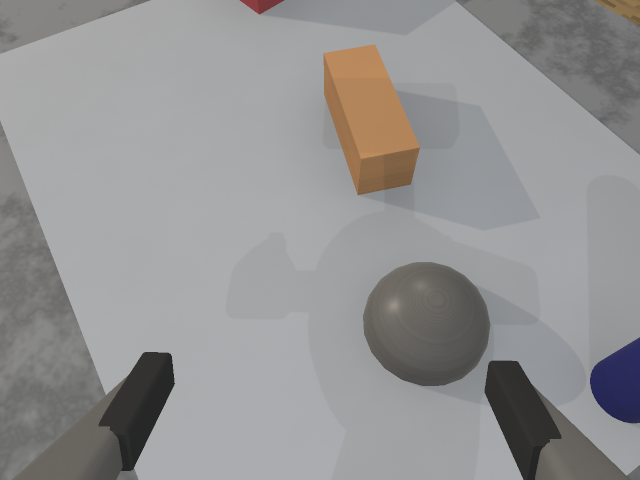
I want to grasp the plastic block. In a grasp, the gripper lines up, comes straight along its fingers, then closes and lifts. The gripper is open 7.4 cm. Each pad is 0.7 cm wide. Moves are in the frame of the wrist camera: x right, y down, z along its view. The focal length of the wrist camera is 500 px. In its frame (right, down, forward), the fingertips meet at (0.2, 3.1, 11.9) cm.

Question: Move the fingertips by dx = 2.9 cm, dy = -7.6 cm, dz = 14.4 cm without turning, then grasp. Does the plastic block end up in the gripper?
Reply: Yes

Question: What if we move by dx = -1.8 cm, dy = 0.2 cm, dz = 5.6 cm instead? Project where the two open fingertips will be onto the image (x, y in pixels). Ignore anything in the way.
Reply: (168, 334) and (380, 339)

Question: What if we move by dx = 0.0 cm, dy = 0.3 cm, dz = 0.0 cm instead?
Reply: (173, 383) and (485, 391)

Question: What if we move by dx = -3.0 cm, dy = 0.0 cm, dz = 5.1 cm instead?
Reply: (129, 330) and (346, 335)

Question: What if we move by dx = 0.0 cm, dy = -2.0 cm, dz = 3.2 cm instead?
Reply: (204, 275) and (450, 280)

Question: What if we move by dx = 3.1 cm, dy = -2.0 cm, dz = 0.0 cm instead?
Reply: (301, 285) and (615, 292)

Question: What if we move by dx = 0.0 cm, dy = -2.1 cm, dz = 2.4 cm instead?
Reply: (196, 272) and (456, 278)
